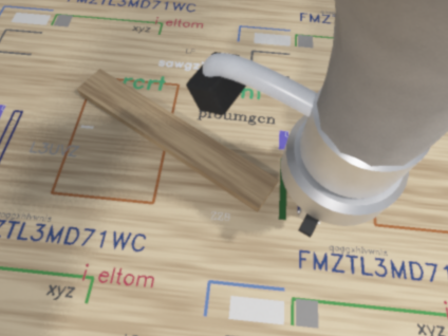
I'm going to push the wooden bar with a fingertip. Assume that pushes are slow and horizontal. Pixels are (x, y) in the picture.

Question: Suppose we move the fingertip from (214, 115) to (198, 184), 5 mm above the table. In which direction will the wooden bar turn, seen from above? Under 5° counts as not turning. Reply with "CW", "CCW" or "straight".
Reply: CW

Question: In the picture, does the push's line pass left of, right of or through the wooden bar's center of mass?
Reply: Right of it

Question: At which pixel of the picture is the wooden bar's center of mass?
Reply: (171, 134)

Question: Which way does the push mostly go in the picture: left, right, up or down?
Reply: down
